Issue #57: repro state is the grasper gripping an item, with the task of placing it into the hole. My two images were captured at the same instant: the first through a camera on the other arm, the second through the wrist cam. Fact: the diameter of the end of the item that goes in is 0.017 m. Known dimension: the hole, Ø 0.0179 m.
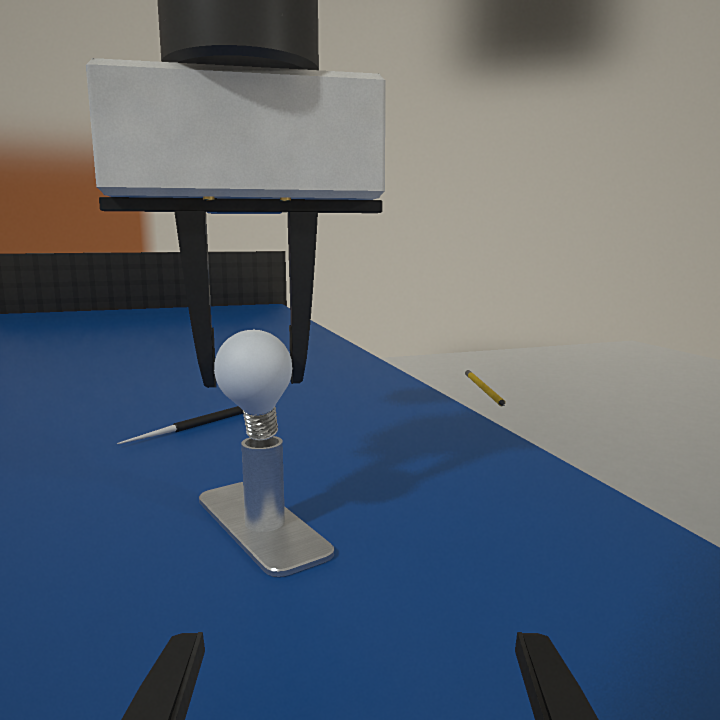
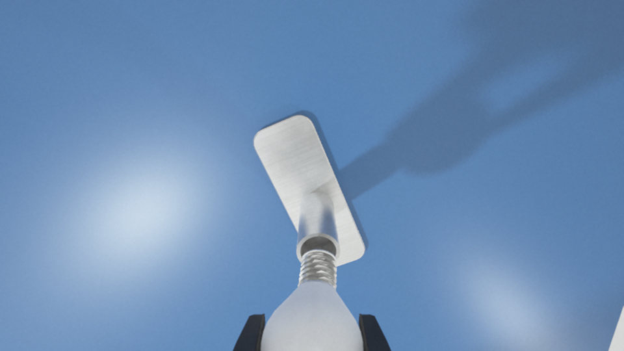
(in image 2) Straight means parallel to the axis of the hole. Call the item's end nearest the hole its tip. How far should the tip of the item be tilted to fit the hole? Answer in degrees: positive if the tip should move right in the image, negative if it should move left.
-6°

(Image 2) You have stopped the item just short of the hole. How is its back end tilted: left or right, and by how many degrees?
Left, 6°

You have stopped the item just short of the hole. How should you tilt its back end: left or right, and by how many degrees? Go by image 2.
Right, 6°

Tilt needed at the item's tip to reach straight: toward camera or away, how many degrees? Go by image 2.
Away, 17°

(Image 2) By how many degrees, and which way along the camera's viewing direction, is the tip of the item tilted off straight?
17° toward the camera

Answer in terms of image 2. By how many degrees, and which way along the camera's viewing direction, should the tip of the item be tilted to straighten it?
17° away from the camera
